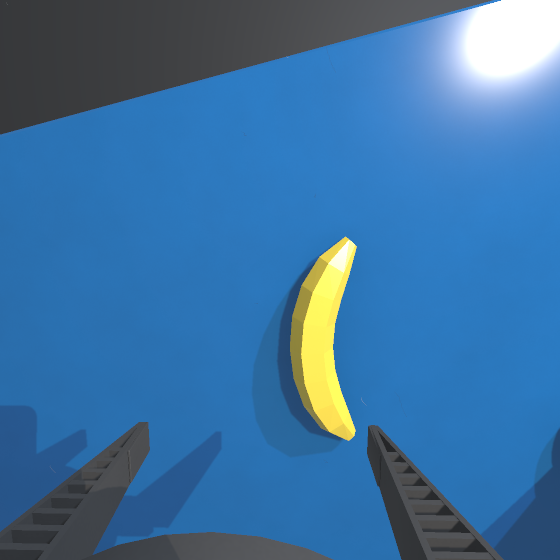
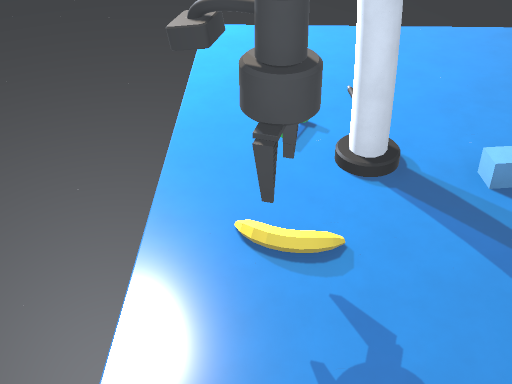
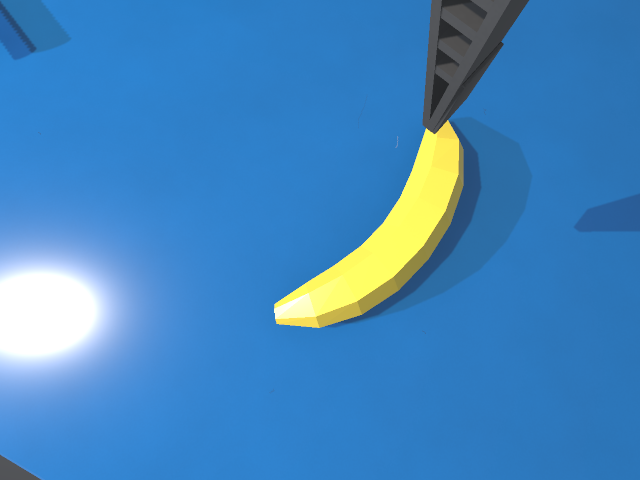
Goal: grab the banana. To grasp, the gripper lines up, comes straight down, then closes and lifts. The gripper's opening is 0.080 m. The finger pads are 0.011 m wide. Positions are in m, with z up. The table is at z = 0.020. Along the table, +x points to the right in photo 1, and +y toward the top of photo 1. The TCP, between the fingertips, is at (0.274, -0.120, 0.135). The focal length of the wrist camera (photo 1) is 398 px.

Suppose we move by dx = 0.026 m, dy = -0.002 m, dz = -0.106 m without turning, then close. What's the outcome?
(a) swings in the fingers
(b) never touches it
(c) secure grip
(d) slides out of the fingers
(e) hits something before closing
c

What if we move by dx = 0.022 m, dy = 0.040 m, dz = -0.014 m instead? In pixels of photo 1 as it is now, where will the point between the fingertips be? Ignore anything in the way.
(316, 321)

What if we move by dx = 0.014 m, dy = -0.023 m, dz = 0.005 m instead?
(295, 504)

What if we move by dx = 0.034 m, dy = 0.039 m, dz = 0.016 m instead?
(362, 352)

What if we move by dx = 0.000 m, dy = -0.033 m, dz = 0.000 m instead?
(258, 517)

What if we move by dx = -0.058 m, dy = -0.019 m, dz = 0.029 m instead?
(61, 548)

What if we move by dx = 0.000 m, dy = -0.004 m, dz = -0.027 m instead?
(262, 411)

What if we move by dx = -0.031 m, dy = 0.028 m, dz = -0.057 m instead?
(203, 321)
